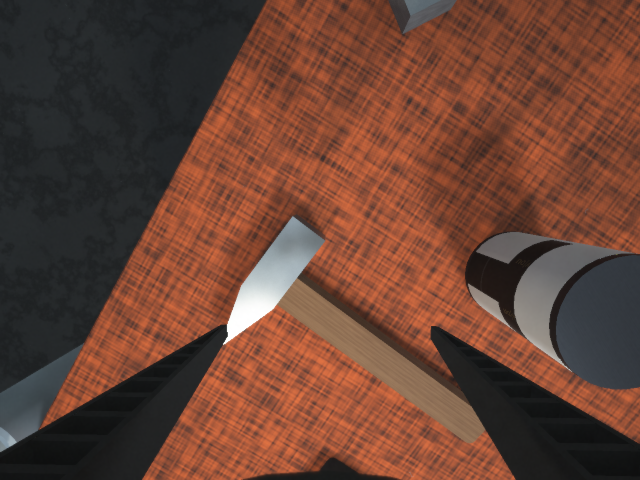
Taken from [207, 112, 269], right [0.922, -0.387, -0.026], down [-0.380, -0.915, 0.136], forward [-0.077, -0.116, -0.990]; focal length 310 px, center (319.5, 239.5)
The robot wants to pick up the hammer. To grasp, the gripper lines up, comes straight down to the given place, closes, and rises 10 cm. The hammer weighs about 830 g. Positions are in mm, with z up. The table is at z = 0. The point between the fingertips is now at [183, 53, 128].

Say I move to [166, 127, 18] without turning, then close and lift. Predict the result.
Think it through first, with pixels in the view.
Open fingertips: [214, 200] and [334, 200]
Their height above the table: 18 mm
Way in: clear.
Between the pads: nothing. They close 9 mm to the side of it.
Answer: The fingers miss it, and close on air.

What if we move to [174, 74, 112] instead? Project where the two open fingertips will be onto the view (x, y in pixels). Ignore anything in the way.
[206, 289] and [390, 290]

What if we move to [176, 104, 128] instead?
[168, 240] and [377, 240]

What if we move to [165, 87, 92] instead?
[195, 264] and [360, 265]

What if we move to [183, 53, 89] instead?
[248, 303] and [409, 303]

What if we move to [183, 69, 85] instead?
[239, 278] and [398, 279]

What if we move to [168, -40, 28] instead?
[297, 383] and [413, 385]

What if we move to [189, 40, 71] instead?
[271, 308] and [418, 309]
